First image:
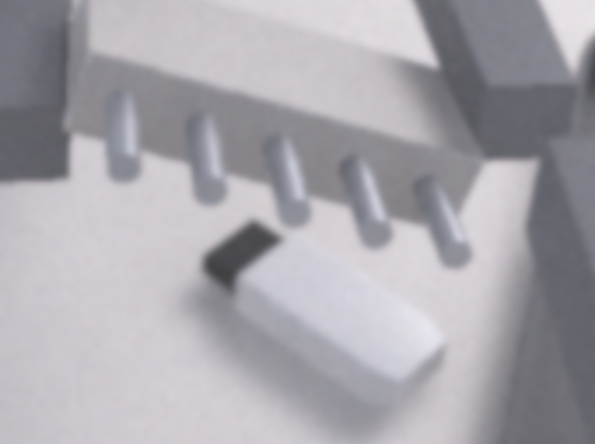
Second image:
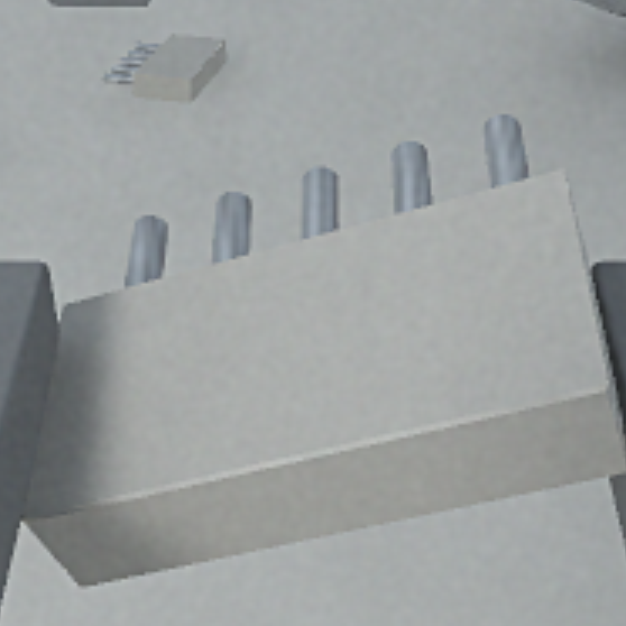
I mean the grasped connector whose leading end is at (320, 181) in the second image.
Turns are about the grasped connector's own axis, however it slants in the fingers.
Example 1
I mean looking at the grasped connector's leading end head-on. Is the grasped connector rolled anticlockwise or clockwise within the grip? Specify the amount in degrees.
clockwise, 20 degrees
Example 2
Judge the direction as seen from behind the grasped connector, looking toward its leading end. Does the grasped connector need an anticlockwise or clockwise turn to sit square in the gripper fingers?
clockwise
